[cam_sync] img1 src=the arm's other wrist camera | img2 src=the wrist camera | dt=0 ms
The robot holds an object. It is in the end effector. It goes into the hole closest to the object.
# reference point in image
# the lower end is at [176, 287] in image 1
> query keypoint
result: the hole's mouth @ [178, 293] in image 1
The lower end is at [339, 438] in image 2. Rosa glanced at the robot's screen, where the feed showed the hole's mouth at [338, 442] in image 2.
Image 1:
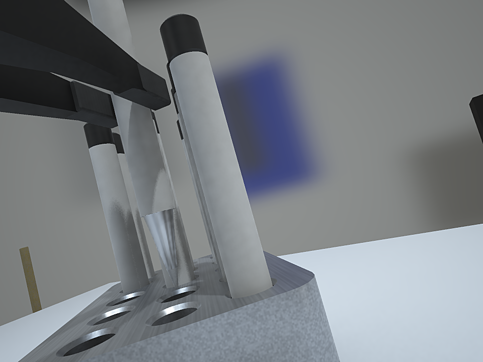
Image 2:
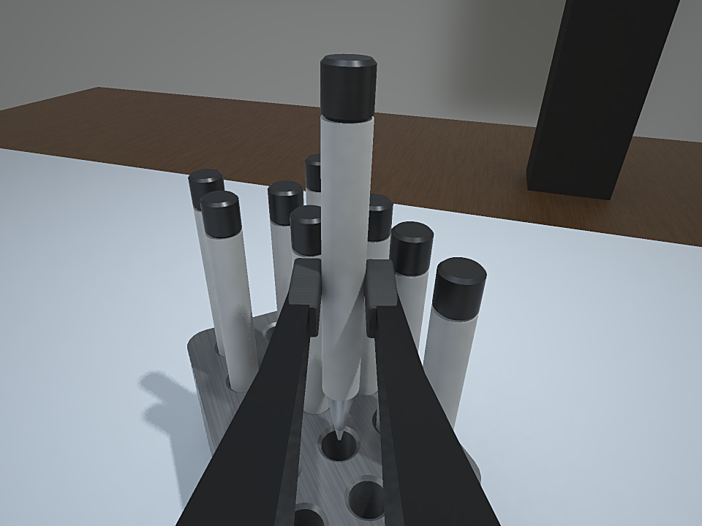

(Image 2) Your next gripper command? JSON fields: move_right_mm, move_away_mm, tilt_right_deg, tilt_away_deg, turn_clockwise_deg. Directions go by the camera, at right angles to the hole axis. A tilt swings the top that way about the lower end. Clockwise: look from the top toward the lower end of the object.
{"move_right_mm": -0.1, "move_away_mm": 0.0, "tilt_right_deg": 0, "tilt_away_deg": 0, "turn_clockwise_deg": 0}
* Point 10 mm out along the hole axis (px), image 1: [170, 265]
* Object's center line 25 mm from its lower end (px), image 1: [159, 216]
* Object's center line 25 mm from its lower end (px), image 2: [340, 389]
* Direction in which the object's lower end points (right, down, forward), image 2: [-0.03, 0.85, 0.53]
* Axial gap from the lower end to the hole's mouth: 2.3 mm
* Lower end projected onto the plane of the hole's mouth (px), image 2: [339, 442]
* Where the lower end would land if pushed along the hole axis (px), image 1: [178, 293]
